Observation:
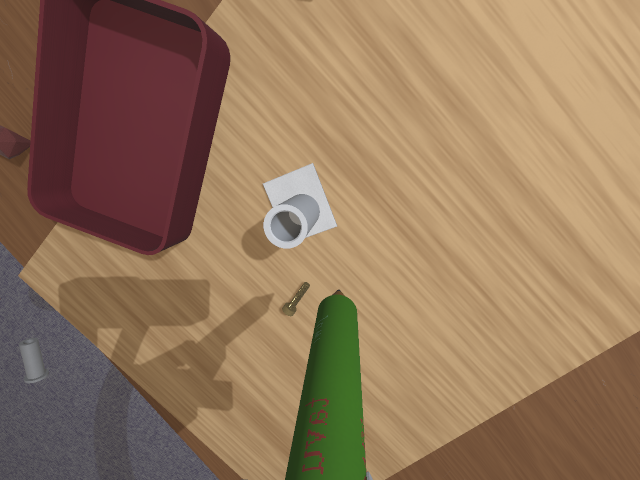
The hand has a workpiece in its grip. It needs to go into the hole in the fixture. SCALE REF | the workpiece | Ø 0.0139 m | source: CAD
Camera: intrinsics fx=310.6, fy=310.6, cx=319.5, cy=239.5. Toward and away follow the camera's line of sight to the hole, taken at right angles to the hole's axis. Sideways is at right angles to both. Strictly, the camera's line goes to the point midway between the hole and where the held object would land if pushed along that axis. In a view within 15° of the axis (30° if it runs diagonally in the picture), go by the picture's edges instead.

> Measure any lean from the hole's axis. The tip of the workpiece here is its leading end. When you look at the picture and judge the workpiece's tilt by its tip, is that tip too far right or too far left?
The tip is too far left.

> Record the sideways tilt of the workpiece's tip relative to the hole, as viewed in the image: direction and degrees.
Left, 2°

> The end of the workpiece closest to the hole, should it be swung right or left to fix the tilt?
It should be swung right.

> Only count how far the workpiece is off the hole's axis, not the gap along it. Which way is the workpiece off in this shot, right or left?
It's off to the right.

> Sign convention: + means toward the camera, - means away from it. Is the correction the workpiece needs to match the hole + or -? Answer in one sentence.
The correction is +.

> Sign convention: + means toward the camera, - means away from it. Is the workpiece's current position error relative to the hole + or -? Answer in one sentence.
The error is -.

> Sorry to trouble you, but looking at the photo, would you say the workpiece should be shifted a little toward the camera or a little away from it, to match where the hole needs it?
toward
